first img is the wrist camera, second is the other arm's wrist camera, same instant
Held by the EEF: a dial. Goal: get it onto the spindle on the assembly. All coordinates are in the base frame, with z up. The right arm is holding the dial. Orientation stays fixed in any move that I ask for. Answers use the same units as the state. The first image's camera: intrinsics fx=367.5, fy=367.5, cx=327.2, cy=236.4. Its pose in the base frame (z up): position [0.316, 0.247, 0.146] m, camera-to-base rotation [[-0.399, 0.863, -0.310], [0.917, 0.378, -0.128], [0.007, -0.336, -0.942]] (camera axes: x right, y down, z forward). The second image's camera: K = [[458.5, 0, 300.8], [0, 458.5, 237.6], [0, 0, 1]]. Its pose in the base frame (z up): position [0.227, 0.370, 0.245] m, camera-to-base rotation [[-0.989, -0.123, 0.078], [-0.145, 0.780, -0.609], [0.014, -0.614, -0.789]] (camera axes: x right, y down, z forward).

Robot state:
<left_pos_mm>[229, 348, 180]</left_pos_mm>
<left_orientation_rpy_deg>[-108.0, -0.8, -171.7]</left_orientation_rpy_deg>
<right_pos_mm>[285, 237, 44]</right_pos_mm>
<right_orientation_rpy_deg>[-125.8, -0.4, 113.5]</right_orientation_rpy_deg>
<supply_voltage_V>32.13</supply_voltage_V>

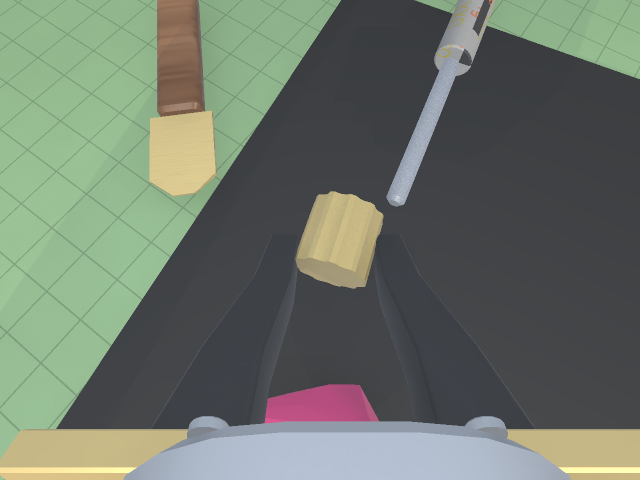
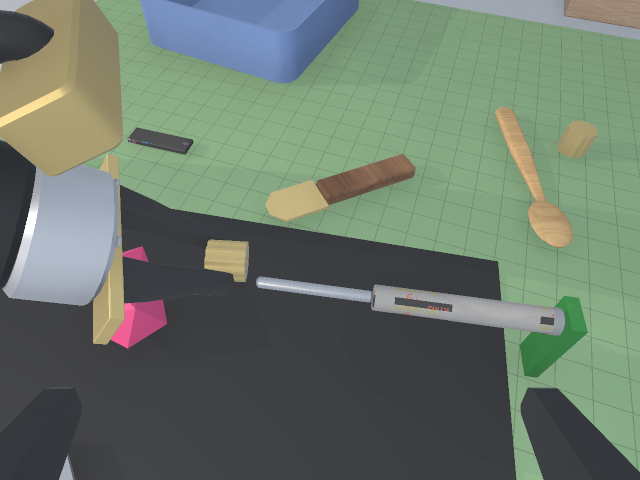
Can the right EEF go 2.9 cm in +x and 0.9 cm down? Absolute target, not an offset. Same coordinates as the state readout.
[314, 237, 35]
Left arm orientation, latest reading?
[-108.0, -0.8, -171.7]
